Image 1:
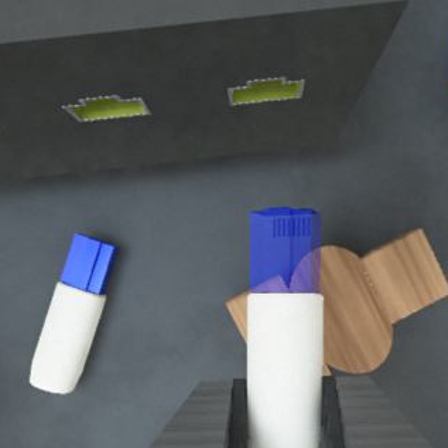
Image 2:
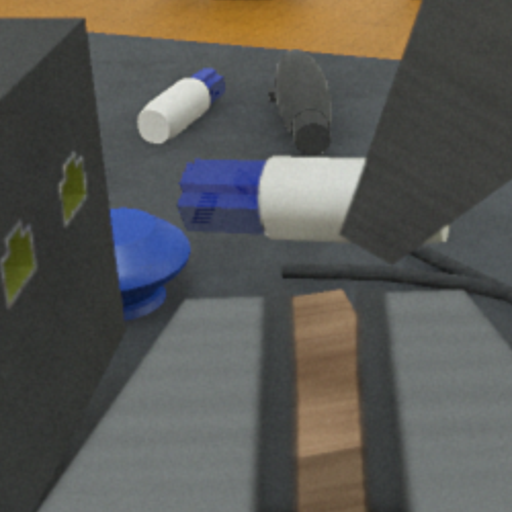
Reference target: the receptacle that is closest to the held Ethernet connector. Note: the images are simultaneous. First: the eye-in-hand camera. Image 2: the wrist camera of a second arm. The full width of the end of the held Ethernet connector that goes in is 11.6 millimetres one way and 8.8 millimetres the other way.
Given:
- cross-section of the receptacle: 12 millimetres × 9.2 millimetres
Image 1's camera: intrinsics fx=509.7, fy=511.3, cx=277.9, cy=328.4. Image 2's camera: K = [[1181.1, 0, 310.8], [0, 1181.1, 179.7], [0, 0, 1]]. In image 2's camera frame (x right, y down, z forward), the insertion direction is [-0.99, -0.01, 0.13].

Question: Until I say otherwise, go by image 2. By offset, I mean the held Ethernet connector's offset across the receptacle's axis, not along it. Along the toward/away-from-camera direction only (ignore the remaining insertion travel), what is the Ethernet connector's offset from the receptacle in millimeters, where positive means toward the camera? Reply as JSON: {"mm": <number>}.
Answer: {"mm": -1.6}

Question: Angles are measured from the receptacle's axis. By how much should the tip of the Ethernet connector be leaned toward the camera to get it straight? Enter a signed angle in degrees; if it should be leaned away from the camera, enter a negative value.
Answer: 7°

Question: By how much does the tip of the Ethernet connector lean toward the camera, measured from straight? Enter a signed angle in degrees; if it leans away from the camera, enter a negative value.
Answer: -7°

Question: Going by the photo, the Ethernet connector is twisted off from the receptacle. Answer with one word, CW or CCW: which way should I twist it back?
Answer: CW
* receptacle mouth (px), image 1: [266, 93]
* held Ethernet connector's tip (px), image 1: [286, 212]
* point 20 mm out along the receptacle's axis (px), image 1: [278, 206]
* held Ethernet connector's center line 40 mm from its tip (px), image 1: [284, 426]
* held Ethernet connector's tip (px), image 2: [189, 194]
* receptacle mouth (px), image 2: [73, 190]
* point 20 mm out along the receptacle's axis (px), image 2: [181, 192]
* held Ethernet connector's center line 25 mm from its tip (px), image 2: [325, 199]
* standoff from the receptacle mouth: 21.1 mm
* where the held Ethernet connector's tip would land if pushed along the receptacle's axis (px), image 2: [76, 193]
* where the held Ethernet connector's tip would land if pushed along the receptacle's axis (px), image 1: [272, 94]

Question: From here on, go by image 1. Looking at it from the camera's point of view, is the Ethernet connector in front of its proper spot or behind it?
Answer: behind

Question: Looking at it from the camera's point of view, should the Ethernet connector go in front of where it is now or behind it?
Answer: front
